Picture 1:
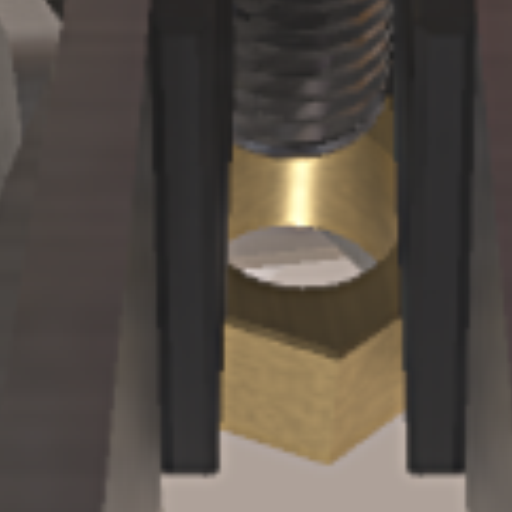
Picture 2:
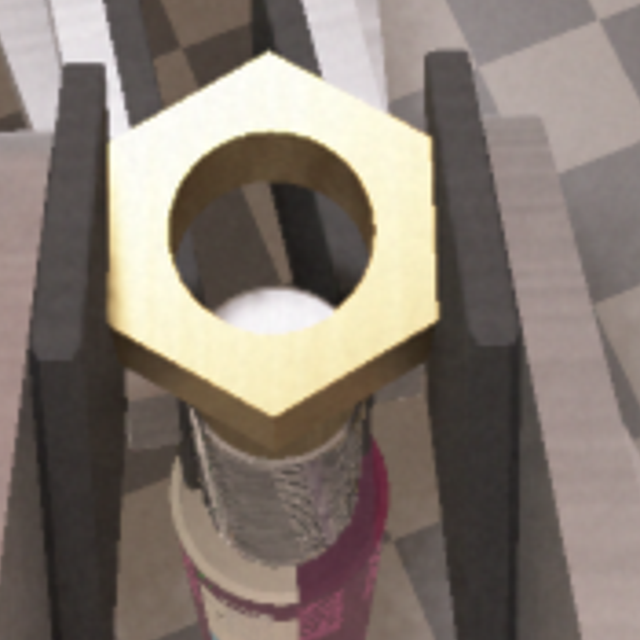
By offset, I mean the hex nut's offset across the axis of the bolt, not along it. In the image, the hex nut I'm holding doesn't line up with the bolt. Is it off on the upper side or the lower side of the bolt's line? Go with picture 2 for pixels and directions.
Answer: upper
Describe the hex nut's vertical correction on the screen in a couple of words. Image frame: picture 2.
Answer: Move it down
